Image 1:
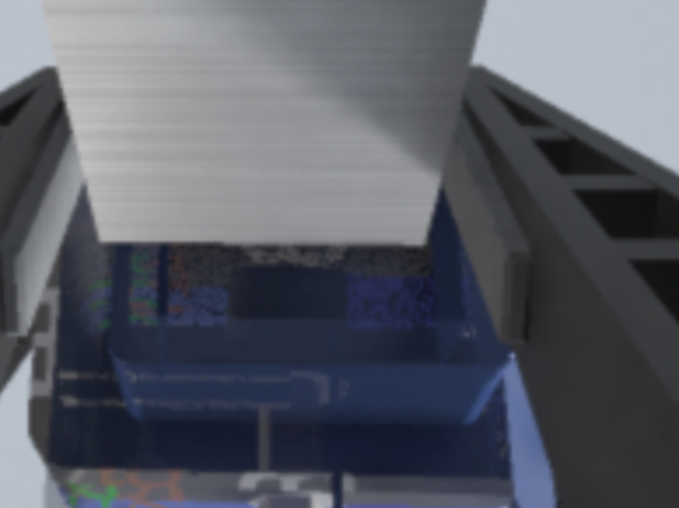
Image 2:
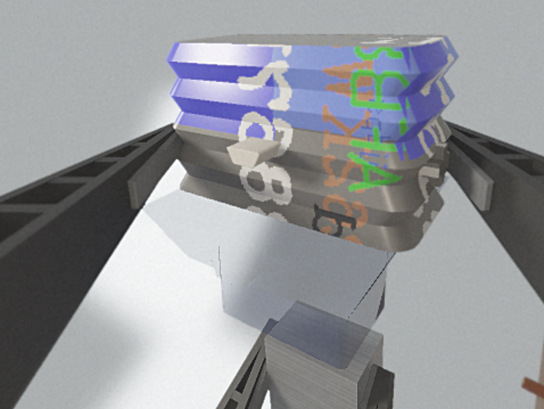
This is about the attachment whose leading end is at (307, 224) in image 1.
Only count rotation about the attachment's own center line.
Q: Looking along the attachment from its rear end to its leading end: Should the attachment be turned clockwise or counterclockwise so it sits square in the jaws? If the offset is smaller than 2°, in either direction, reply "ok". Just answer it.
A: Counterclockwise
